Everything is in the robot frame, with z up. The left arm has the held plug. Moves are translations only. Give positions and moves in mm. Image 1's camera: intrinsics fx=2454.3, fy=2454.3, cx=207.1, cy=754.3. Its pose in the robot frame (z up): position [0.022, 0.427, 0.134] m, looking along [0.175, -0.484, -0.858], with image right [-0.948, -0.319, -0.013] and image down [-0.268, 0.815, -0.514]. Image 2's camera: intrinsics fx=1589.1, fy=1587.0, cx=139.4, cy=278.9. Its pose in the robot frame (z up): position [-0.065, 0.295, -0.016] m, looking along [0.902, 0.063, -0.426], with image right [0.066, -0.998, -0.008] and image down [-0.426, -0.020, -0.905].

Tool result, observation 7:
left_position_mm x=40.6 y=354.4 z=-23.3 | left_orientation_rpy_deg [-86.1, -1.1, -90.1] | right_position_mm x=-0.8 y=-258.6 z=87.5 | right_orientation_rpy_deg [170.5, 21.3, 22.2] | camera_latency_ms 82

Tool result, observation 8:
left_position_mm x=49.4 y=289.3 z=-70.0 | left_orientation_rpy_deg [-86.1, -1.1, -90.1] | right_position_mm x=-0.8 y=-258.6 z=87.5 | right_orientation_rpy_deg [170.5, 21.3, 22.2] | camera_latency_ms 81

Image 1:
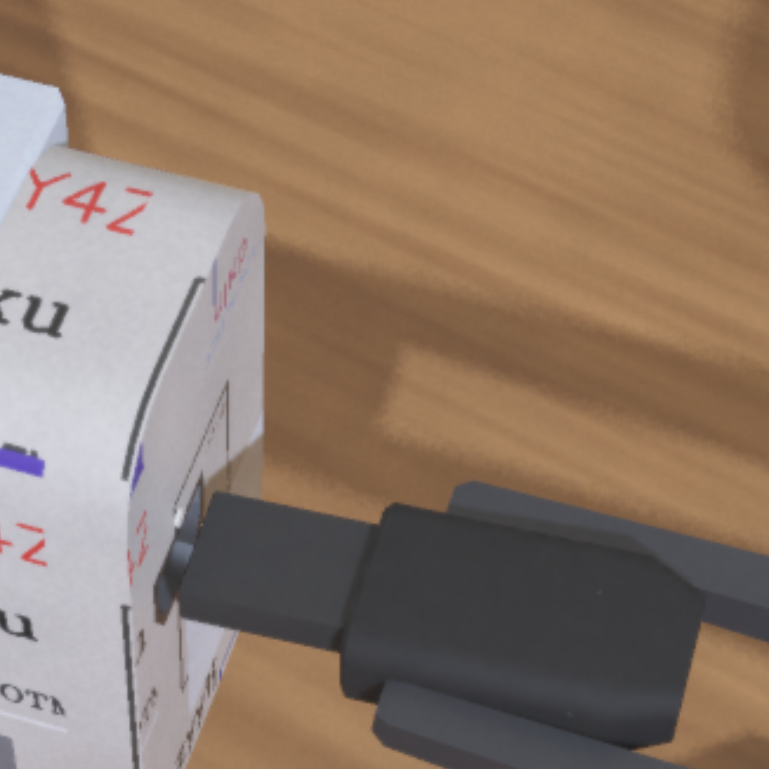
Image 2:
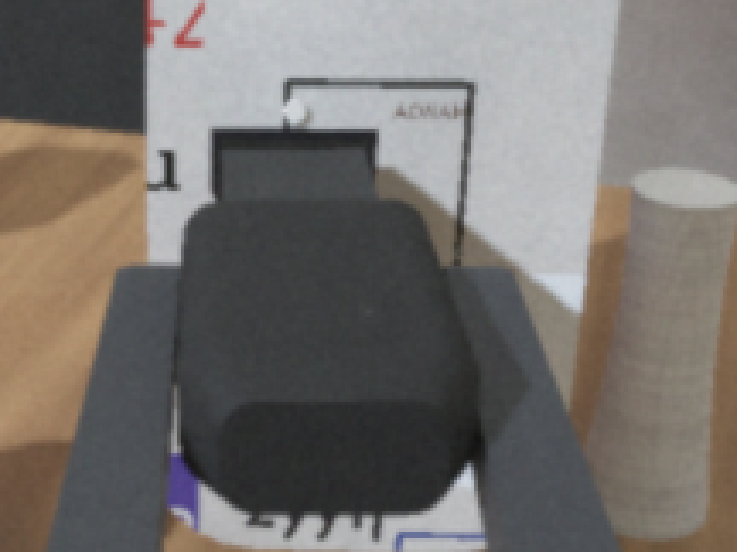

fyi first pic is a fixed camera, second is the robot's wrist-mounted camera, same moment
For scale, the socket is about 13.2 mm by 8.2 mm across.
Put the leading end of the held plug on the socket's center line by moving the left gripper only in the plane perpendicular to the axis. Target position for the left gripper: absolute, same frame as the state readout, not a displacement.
x=49.4 y=289.3 z=-69.9
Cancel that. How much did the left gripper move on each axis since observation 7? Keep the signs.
x=8.8 y=-65.1 z=-46.7
